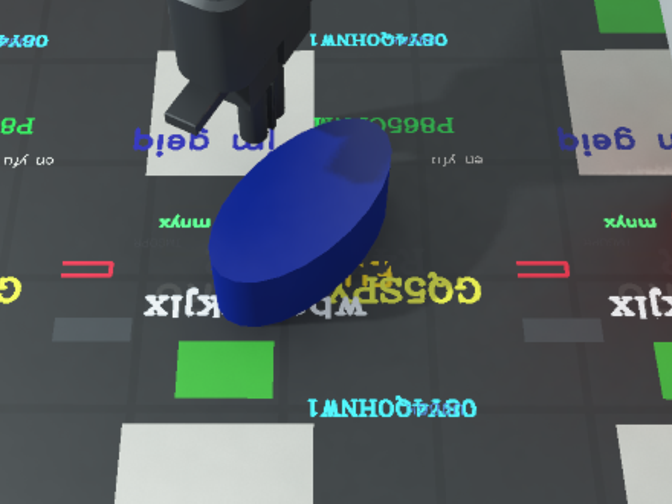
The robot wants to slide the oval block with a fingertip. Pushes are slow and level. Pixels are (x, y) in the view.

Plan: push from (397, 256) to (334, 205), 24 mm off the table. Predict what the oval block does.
It slides, and turns counterclockwise by about 15° (seen from above).
